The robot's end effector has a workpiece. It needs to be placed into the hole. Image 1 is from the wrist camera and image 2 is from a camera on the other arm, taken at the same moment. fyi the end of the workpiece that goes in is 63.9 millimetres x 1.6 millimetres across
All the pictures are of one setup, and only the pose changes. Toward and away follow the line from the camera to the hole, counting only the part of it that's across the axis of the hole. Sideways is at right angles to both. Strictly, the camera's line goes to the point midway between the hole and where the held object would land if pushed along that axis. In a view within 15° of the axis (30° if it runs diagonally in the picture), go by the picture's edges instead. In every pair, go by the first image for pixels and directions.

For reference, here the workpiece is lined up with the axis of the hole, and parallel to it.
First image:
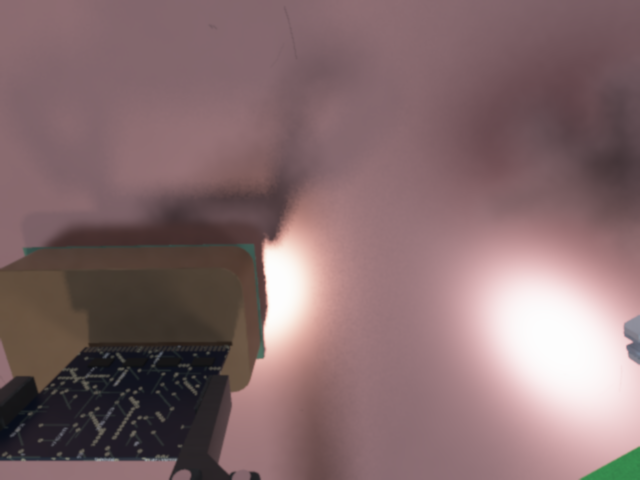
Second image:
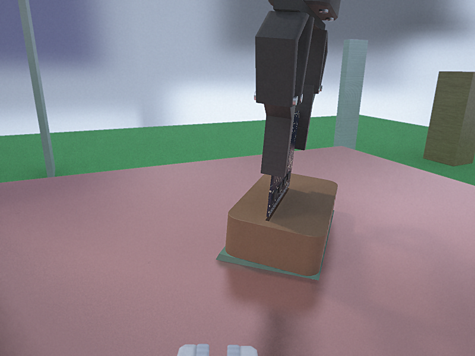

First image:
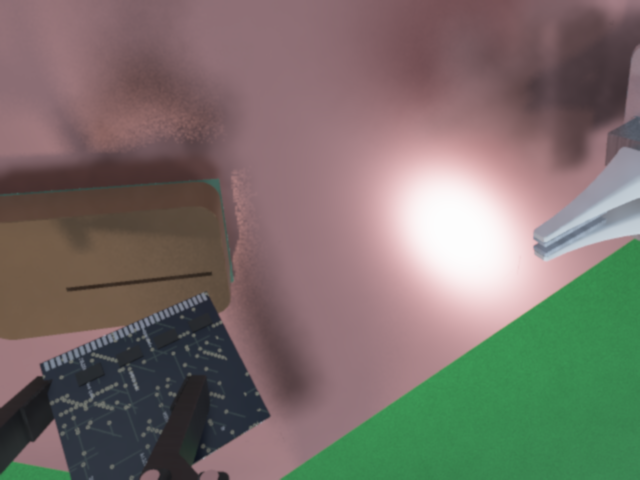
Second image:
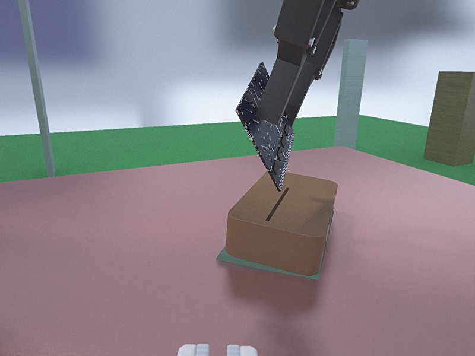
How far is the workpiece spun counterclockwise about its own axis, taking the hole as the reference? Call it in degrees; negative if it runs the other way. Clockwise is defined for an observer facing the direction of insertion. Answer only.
0
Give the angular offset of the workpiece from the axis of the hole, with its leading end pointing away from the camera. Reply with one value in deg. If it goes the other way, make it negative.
-15
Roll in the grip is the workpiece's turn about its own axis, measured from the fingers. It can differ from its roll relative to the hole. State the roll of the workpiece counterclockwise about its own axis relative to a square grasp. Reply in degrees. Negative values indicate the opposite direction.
-13
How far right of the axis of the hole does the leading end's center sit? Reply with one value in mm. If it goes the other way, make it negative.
1
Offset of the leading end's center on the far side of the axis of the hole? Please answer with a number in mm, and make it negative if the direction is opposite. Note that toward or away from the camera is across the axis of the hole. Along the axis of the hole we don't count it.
-3
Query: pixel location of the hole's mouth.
[141, 281]
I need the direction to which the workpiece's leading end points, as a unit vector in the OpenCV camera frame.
[-0.53, -0.75, 0.41]

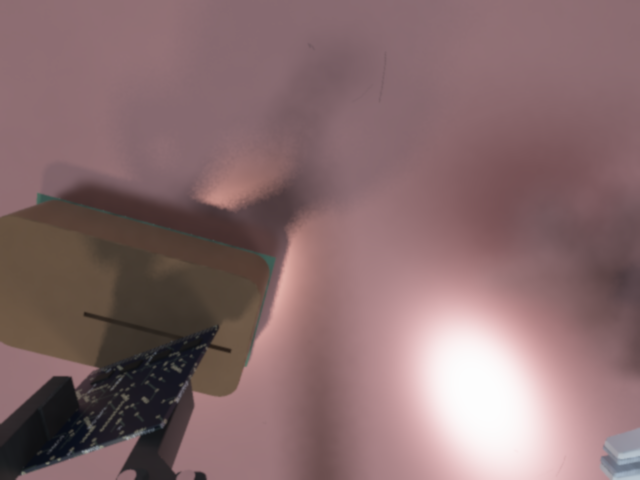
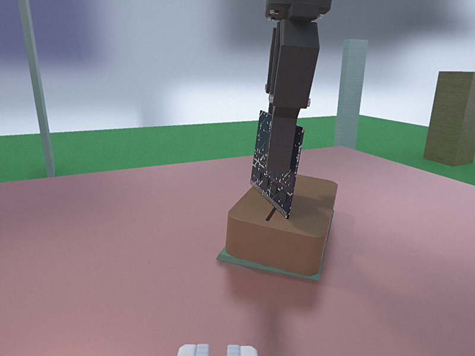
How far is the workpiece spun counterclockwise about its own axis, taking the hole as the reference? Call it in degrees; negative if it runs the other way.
39
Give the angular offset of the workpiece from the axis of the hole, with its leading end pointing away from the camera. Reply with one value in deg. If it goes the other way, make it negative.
1
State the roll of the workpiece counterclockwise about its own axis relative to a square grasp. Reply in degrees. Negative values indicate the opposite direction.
21
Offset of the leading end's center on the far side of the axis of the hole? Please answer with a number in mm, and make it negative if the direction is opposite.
8
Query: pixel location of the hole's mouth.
[158, 332]
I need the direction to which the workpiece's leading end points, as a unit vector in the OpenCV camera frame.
[0.04, -0.29, 0.96]

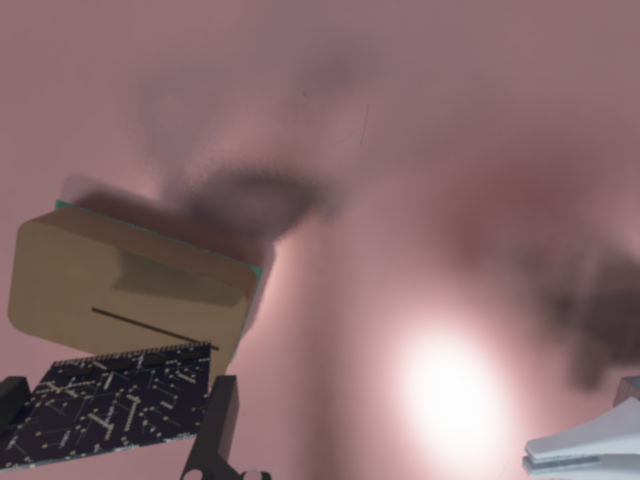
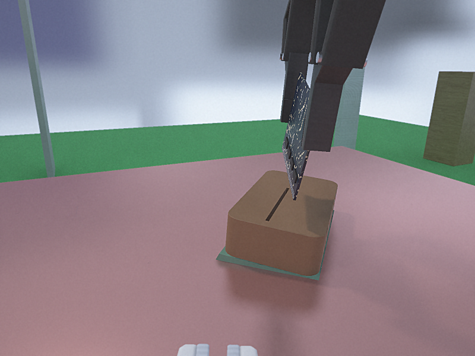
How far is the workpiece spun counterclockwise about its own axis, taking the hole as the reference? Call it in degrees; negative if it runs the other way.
21
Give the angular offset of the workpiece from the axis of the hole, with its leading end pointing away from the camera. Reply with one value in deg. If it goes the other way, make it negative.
12
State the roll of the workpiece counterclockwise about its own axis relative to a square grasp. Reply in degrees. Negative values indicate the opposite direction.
0
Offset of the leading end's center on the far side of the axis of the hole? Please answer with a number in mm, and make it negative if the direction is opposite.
-3
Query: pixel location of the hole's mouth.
[156, 329]
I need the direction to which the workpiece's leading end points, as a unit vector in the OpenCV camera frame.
[-0.23, -0.26, 0.94]

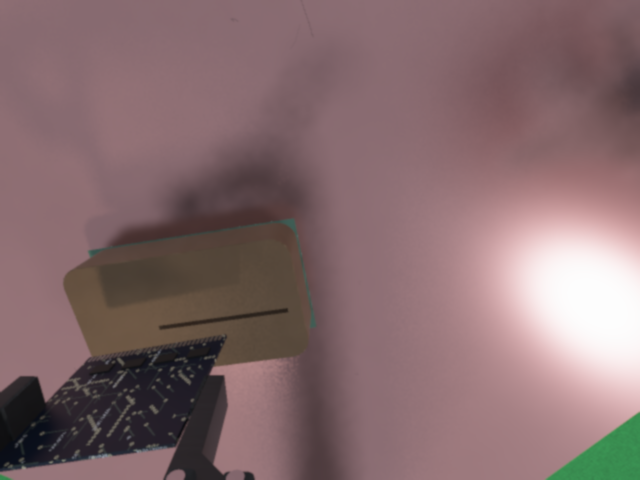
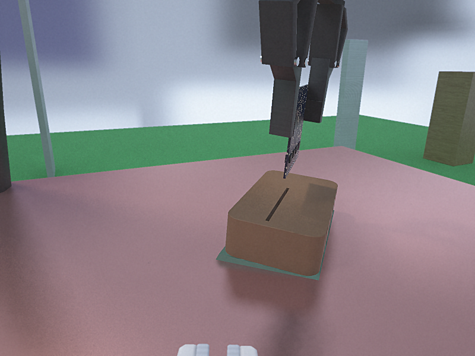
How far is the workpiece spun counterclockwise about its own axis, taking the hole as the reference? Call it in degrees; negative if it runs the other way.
3
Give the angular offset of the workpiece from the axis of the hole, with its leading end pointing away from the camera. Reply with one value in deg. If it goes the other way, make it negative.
-1
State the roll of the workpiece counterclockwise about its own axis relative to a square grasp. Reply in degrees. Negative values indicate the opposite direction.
11
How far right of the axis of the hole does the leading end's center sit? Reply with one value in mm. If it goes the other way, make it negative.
-19
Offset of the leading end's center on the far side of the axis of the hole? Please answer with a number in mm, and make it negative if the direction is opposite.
15
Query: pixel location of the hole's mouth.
[222, 319]
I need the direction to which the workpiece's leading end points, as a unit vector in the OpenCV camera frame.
[0.04, -0.32, 0.95]

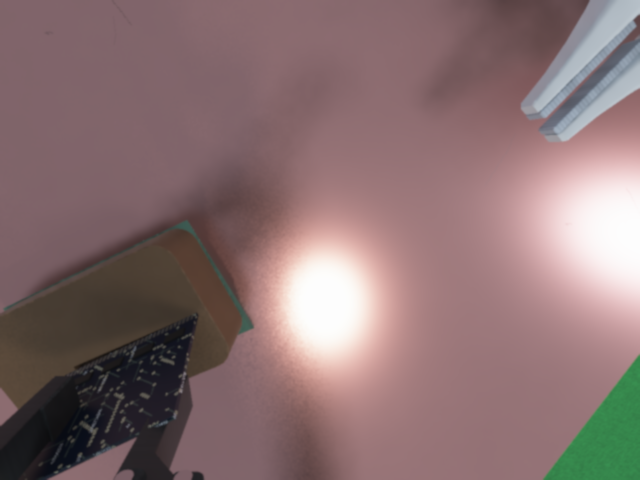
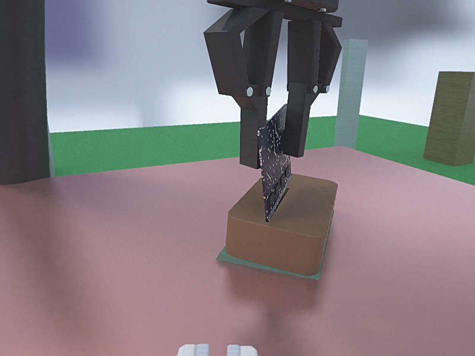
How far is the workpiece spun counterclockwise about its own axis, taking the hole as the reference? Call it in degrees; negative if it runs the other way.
-1
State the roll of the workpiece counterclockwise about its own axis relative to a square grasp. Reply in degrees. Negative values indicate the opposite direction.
22
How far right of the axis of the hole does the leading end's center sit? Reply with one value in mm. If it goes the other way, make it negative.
0
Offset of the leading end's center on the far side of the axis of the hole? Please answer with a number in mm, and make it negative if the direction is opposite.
-3
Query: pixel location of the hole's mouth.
[132, 343]
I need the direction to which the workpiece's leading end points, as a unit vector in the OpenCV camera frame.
[-0.16, -0.37, 0.92]
